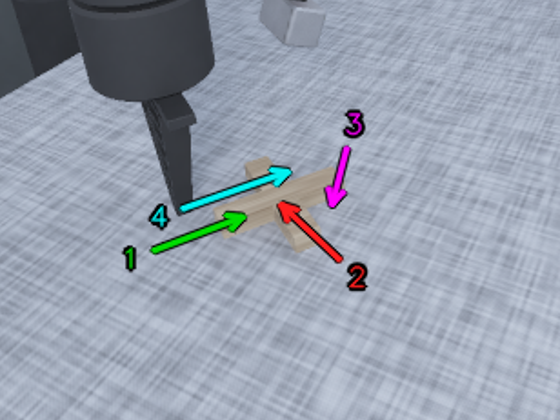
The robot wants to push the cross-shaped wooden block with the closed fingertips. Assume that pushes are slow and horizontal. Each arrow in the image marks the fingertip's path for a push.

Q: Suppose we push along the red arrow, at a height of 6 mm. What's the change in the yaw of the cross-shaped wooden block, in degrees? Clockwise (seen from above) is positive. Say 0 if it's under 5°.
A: 0
